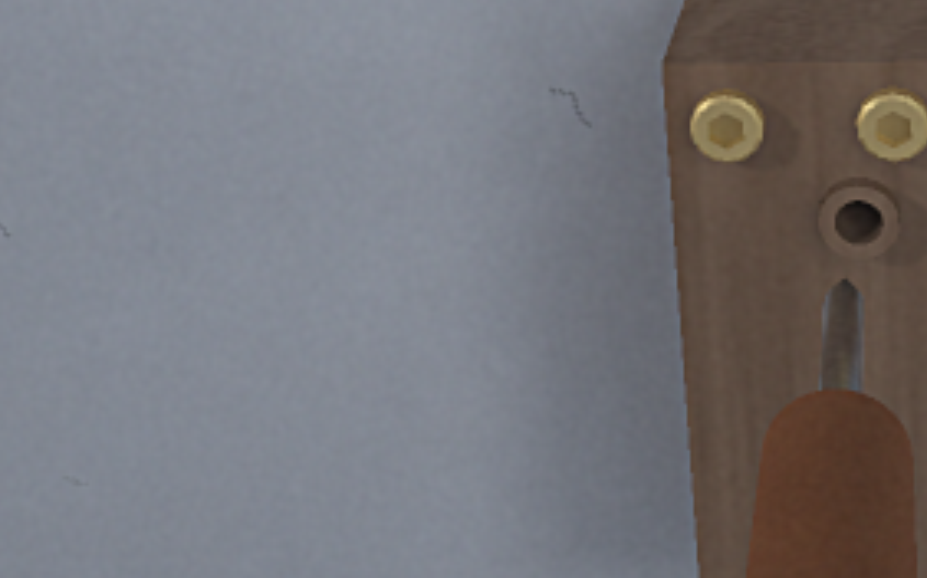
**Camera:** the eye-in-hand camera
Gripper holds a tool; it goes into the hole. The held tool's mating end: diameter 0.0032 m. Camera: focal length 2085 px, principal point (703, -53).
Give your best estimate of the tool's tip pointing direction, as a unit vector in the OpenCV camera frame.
[0.08, -0.21, 0.97]

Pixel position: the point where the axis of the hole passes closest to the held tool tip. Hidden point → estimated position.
(853, 278)

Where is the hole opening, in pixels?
(858, 222)

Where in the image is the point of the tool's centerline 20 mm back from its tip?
(840, 380)

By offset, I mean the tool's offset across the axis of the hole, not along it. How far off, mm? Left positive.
0.6 mm

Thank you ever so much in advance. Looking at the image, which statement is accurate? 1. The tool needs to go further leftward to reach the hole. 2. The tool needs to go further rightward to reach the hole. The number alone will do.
2

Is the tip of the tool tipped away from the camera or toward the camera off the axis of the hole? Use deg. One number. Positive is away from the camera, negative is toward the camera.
+7

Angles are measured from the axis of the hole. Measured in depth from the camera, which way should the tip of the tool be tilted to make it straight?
Toward the camera

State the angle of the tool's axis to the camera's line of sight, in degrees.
21°

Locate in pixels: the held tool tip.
(845, 281)

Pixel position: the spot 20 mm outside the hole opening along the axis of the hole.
(846, 338)

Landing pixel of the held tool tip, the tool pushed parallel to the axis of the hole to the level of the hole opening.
(851, 225)

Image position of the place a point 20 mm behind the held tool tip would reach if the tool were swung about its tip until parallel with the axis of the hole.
(830, 410)

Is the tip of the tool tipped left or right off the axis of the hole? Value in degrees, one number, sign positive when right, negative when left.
-1
